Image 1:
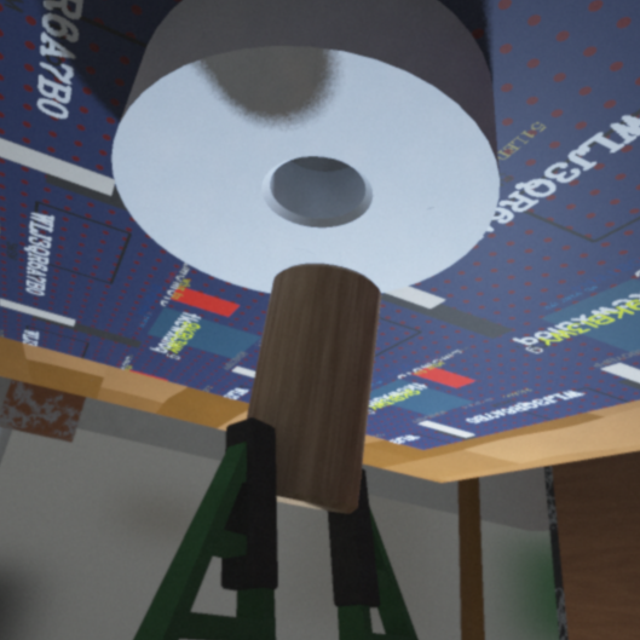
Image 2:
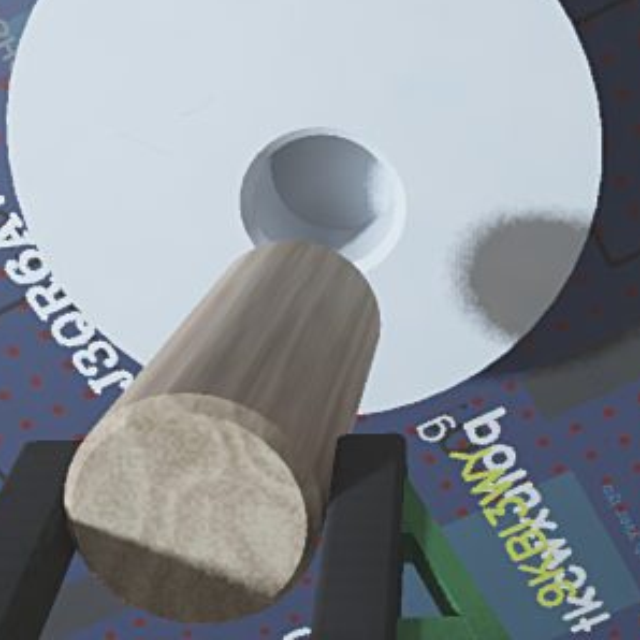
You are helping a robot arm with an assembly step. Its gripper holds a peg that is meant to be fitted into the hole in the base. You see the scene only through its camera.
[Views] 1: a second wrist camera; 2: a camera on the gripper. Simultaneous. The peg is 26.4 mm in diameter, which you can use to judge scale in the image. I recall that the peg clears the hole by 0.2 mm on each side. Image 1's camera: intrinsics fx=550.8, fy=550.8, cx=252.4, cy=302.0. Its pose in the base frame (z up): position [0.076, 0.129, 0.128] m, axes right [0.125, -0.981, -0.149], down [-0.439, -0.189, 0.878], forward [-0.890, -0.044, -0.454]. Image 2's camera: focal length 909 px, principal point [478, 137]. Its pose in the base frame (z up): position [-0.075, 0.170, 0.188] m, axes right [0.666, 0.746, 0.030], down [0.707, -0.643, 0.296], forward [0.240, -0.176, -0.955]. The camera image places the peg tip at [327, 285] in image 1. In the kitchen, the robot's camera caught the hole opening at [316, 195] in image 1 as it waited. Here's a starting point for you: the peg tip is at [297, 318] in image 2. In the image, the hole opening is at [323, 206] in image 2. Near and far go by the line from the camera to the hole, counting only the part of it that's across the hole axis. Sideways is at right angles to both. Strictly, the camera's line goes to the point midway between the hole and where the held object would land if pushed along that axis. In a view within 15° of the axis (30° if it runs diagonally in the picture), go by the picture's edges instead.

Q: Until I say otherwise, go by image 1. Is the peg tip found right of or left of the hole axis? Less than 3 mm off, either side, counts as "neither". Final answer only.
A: Right
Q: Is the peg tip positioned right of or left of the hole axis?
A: Right
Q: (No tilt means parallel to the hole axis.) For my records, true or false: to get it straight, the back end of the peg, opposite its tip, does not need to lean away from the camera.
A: True
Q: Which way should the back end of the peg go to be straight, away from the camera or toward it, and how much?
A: Toward the camera, 6 degrees.
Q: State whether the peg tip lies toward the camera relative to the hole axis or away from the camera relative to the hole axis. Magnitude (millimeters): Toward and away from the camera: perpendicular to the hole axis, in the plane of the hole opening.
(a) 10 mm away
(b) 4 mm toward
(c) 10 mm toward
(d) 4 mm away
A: b
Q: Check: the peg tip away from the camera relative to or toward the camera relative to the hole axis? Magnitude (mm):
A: Toward, 4 mm
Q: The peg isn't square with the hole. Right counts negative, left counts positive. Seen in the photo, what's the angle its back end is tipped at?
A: 3°
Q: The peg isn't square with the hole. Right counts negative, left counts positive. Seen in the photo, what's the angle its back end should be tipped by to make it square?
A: -3°
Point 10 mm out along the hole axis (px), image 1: [312, 224]
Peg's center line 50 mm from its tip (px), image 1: [294, 498]
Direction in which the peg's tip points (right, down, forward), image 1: [0.19, -0.91, 0.36]
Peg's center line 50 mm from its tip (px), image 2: [191, 515]
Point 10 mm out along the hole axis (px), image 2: [315, 227]
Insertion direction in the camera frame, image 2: [-0.03, -0.30, 0.95]
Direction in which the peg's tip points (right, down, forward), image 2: [0.02, -0.20, 0.98]
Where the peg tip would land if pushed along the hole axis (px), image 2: [323, 239]
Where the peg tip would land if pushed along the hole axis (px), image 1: [336, 187]
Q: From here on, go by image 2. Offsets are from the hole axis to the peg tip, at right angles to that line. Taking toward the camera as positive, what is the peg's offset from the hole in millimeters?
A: -6 mm
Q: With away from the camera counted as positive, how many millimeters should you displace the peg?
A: -6 mm
